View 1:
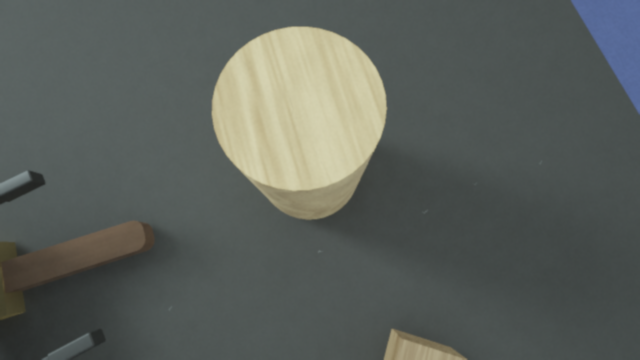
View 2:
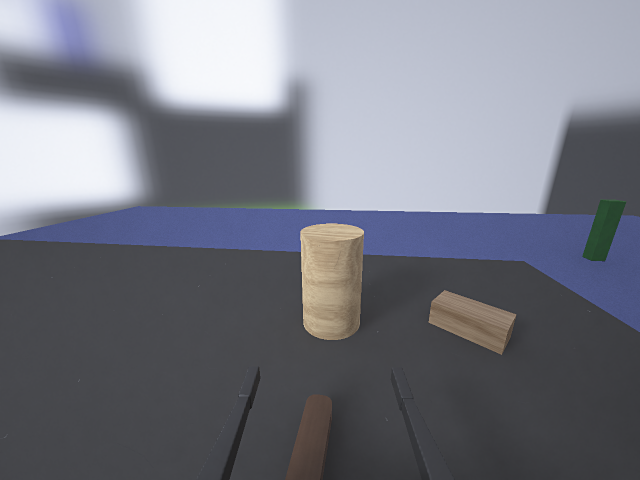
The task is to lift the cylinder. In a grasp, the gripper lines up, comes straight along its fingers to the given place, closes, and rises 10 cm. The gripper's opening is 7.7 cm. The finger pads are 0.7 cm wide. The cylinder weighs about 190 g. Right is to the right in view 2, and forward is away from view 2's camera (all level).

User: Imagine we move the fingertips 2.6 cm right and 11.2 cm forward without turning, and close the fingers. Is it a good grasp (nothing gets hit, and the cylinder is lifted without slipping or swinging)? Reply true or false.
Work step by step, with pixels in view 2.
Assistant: Open fingertips: [310, 283] and [387, 284]
Their height above the table: 5.2 cm
Way in: a finger hits the cylinder at [309, 285].
Answer: false
